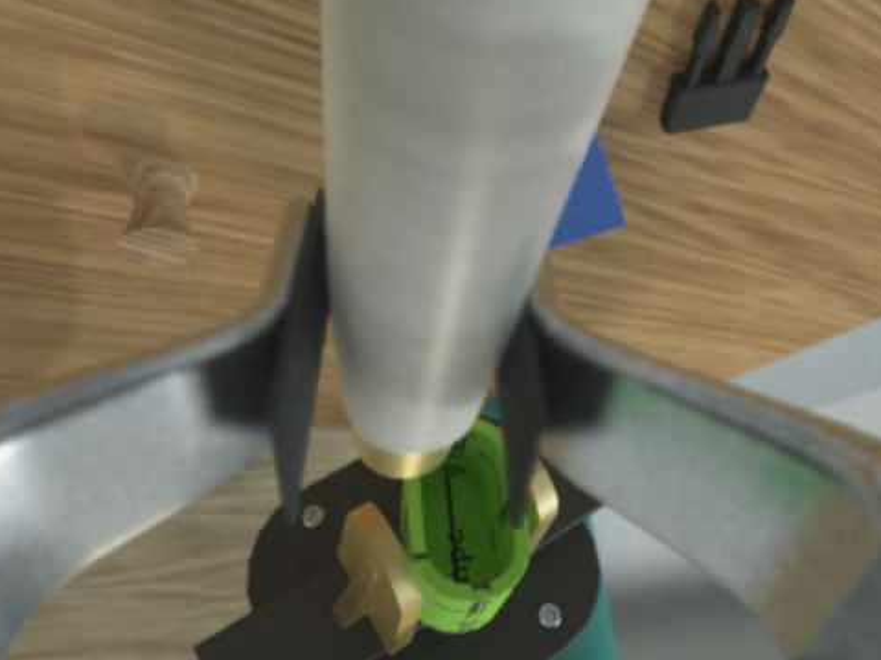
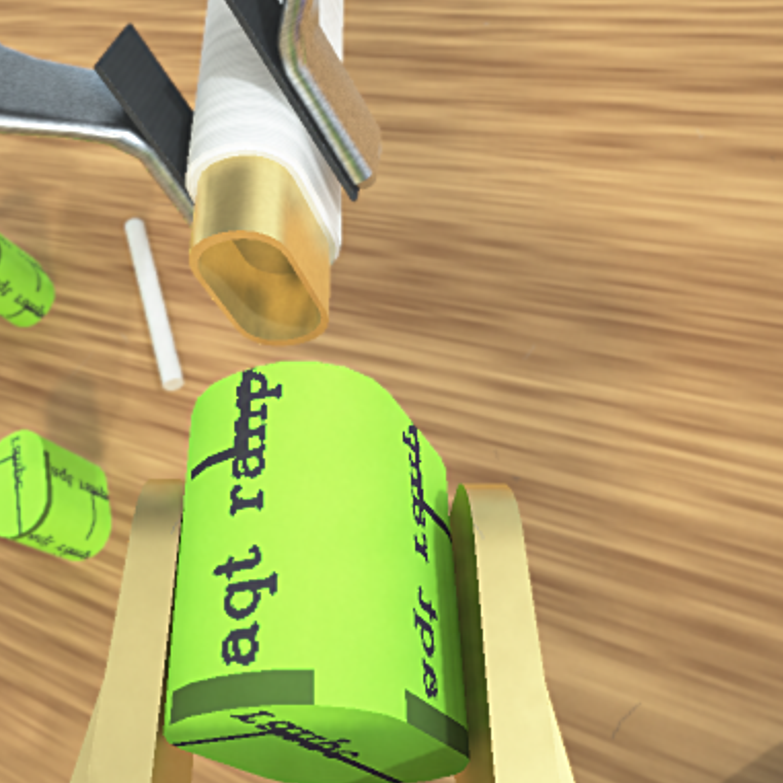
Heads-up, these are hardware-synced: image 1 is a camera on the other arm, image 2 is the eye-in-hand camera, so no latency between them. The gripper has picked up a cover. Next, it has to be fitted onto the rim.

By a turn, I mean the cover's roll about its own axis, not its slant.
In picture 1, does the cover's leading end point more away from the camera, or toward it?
toward

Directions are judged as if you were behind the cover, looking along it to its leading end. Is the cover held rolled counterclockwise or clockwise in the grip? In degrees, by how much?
counterclockwise, 27°

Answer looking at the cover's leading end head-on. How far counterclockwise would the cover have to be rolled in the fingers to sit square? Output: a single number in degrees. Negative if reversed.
+27
